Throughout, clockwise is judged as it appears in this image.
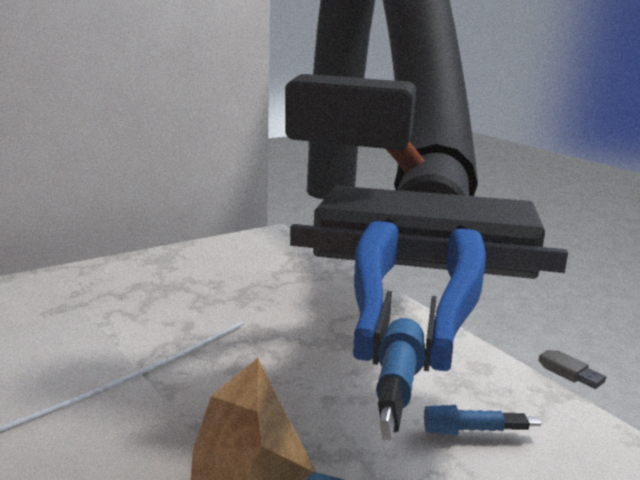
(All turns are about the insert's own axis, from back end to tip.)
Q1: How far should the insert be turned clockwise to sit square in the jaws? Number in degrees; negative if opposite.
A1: 13

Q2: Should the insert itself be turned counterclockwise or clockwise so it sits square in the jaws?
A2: clockwise
